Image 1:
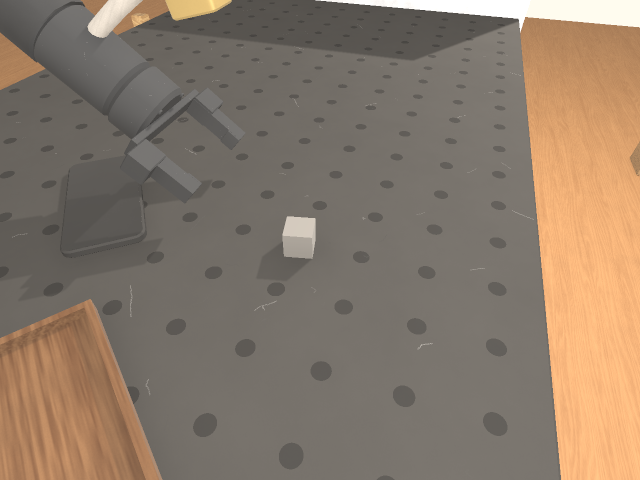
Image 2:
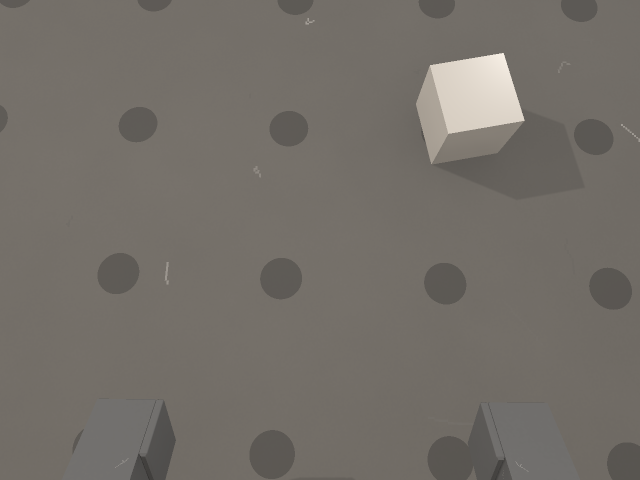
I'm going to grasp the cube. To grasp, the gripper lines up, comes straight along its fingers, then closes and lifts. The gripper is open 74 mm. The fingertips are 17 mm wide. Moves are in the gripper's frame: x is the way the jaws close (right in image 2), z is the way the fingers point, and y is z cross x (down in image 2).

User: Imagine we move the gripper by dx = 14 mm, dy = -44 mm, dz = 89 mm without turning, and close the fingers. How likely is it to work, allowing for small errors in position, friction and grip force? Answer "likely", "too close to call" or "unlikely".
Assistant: unlikely

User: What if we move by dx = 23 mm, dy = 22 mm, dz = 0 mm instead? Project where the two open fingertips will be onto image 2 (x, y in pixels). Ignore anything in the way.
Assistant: (269, 468) and (542, 471)

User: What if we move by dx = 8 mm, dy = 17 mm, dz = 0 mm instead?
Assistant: (212, 457) and (492, 460)
